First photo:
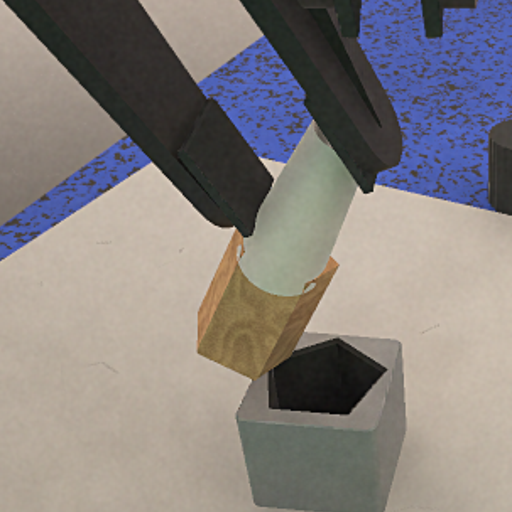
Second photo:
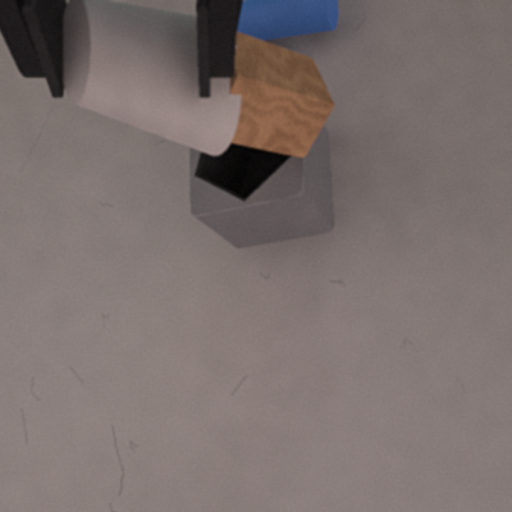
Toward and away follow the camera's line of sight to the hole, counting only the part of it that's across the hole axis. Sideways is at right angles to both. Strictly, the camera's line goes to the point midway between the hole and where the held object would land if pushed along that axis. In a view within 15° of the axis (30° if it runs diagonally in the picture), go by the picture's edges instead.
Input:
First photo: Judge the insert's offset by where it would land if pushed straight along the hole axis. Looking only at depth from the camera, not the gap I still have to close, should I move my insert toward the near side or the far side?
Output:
Toward the near side.
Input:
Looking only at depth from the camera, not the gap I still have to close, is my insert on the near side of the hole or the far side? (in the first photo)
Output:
It's on the far side.
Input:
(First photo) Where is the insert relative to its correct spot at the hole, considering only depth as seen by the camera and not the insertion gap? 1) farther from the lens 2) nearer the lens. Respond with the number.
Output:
1
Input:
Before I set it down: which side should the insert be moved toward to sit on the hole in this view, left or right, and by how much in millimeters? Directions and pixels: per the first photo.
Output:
Right, 17.8 millimeters
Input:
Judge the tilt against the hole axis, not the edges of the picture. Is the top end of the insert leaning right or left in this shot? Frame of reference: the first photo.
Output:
Right.
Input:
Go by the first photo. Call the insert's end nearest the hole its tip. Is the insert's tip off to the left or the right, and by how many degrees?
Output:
The left, 29°
